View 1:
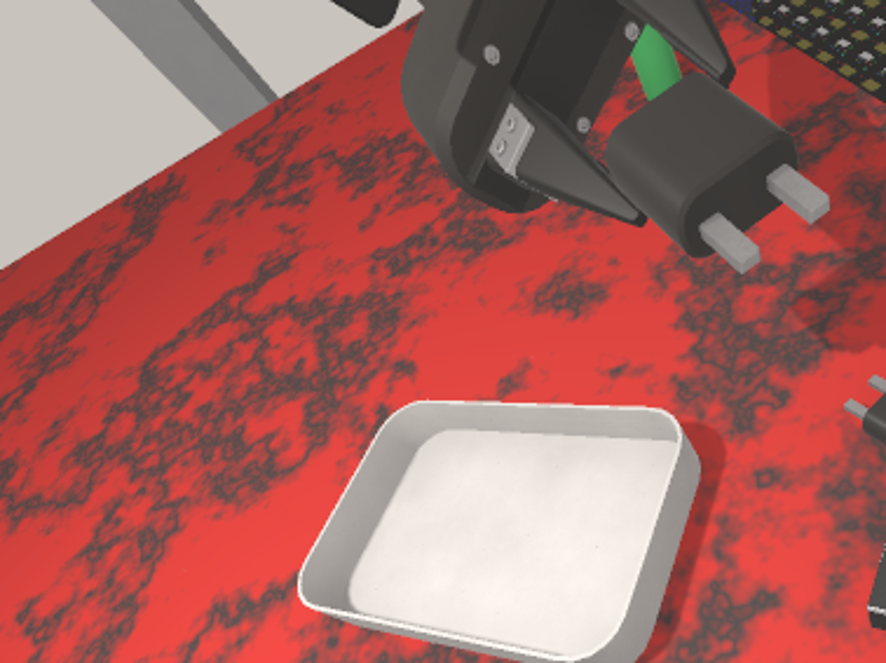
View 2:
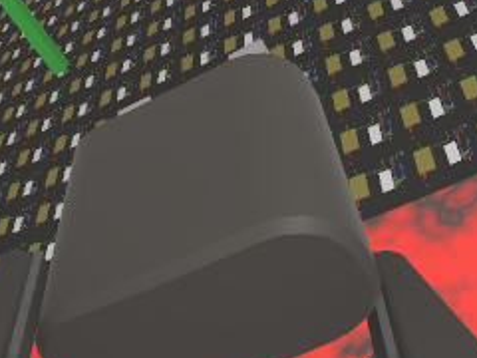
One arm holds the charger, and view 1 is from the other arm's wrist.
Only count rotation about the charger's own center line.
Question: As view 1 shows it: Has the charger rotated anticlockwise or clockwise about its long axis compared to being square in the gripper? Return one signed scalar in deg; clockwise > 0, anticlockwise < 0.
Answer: 29.4
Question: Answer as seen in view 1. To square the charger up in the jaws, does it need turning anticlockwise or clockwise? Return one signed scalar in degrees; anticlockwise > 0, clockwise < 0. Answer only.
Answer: 29.4
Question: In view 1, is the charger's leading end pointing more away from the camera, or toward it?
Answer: toward
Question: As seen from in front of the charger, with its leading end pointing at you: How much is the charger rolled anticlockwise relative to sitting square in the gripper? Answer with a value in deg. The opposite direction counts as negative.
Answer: -29.4
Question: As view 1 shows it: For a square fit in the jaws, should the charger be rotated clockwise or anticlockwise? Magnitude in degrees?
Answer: anticlockwise, 29.4 deg
